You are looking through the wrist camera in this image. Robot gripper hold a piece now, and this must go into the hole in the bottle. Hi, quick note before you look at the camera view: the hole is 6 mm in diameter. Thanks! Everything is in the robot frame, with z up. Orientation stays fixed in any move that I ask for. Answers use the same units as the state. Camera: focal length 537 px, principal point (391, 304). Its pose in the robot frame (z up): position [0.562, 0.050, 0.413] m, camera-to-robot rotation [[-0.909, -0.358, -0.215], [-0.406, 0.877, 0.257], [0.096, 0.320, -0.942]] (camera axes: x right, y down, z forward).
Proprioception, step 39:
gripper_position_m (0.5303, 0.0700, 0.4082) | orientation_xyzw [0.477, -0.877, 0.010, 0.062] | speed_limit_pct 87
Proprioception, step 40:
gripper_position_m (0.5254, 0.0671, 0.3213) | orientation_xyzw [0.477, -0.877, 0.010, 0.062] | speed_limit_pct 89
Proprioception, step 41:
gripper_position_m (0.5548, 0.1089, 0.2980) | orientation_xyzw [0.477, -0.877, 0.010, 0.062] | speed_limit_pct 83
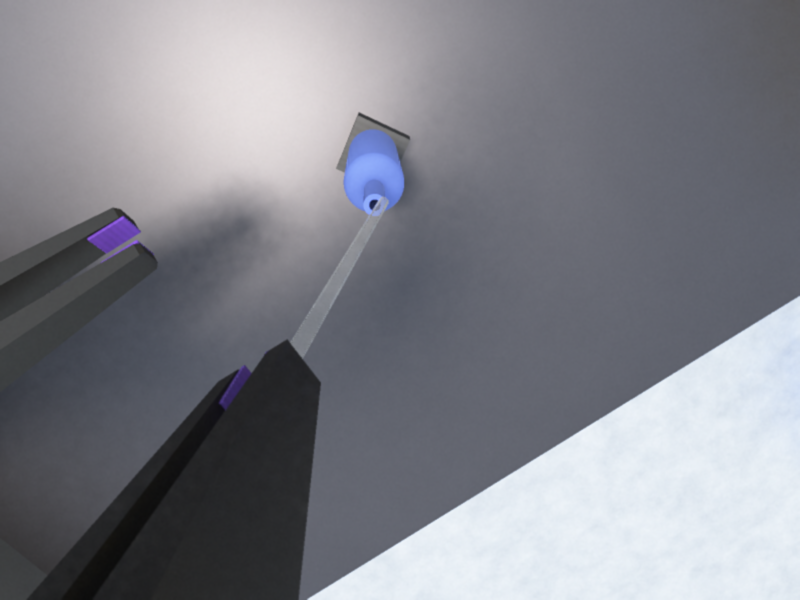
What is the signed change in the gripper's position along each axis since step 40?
(0.0294, 0.0418, -0.0233)
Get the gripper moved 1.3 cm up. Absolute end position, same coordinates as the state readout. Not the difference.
(0.5548, 0.1089, 0.3110)
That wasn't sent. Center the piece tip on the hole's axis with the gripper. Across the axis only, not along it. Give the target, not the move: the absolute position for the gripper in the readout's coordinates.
(0.5566, 0.1150, 0.2971)
